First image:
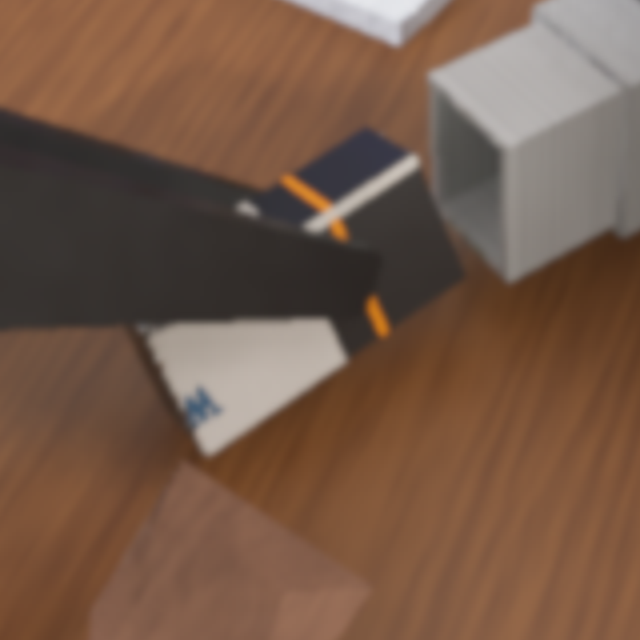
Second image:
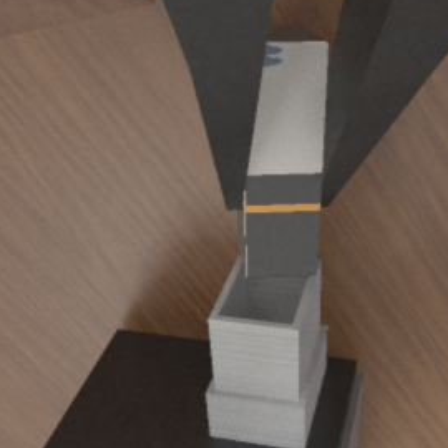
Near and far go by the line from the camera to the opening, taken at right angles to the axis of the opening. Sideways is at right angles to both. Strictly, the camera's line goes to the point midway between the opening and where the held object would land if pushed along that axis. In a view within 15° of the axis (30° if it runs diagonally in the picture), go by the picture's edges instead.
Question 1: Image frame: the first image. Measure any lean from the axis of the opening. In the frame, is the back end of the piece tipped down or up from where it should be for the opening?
down
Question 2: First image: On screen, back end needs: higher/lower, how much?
Higher, 6.2°
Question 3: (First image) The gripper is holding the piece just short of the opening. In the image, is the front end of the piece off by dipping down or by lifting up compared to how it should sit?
up
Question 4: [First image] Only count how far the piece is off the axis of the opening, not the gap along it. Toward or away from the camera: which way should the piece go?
Toward the camera
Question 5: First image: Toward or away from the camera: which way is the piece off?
Away from the camera
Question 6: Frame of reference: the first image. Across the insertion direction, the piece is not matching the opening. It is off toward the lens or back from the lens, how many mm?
Back from the lens, 2.1 mm.
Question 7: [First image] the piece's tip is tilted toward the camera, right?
yes
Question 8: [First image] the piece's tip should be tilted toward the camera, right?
no
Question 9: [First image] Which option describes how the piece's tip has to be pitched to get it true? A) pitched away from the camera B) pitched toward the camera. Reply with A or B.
A
